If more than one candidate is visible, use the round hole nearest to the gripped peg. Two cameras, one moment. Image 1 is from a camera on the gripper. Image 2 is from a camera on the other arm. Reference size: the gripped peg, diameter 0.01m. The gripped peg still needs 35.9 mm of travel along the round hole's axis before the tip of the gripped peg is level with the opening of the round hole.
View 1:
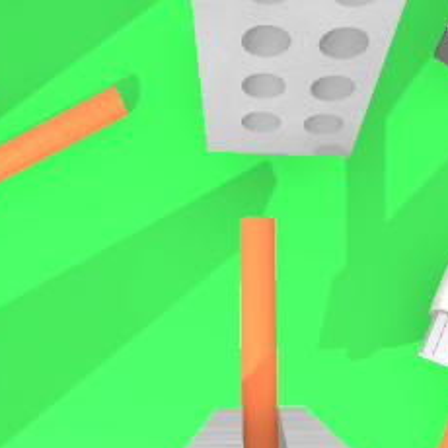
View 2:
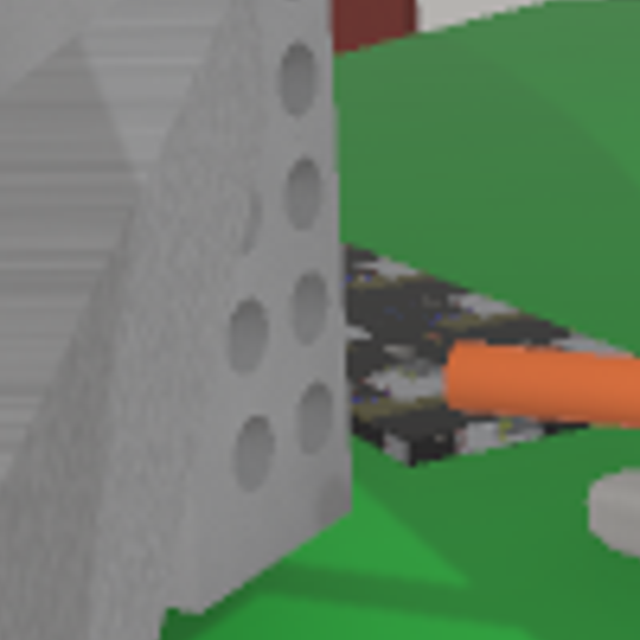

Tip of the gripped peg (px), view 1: [257, 222]
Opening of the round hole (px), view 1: [263, 86]
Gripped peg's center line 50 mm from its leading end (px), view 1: [259, 402]
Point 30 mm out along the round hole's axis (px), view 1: [256, 196]
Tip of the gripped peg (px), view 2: [457, 375]
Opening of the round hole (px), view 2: [247, 336]
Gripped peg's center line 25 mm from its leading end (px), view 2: [620, 391]
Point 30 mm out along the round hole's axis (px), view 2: [419, 354]
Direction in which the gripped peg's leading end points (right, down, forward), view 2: [-0.92, -0.04, 0.38]
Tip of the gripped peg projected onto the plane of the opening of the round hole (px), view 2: [250, 353]
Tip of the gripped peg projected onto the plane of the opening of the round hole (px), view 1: [265, 92]

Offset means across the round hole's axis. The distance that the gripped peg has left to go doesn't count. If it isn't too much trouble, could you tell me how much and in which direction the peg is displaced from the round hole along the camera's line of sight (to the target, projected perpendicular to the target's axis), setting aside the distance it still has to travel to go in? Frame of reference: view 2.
1.5 mm away from the camera

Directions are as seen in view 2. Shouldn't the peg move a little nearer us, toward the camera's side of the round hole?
Yes

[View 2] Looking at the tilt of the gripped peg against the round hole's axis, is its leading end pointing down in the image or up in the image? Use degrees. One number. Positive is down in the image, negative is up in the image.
0.7

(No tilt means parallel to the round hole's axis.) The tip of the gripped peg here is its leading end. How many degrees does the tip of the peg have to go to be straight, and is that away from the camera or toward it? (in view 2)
4.4°, away from the camera
